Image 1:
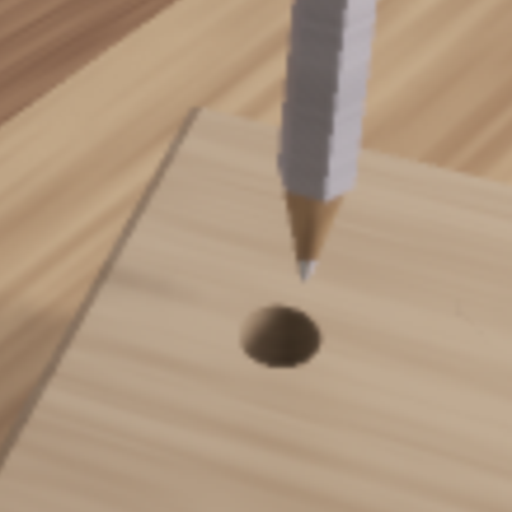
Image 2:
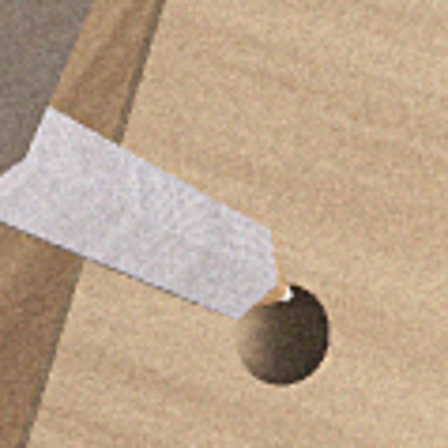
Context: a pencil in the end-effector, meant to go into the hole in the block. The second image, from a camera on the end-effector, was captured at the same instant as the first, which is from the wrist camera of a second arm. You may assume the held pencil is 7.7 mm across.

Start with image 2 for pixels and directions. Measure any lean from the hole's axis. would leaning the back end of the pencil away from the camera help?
yes

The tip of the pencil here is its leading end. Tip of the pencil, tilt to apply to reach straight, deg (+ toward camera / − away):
2°

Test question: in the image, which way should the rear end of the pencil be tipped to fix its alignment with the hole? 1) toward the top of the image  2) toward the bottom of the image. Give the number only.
2

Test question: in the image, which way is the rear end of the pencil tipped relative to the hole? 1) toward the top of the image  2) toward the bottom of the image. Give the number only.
1

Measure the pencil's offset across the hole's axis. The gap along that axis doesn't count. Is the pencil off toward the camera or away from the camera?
toward the camera

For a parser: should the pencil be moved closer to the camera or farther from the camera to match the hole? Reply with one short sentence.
It should be moved farther from the camera.
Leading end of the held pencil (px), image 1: (304, 279)
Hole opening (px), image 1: (279, 336)
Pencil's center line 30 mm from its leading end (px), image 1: (331, 30)
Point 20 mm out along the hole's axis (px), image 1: (285, 189)
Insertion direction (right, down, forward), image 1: [0.02, 0.84, 0.54]
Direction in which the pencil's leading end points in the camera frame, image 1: [-0.03, 0.88, 0.47]
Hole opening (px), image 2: (282, 334)
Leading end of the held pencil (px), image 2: (286, 294)
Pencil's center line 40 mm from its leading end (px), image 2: (77, 193)
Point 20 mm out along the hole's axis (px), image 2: (180, 321)
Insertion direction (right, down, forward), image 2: [0.43, -0.06, 0.90]
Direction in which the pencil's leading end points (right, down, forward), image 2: [0.39, 0.02, 0.92]
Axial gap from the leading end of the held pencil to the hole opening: 5 mm
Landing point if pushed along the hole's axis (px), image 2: (310, 298)
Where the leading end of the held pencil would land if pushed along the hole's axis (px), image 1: (302, 315)
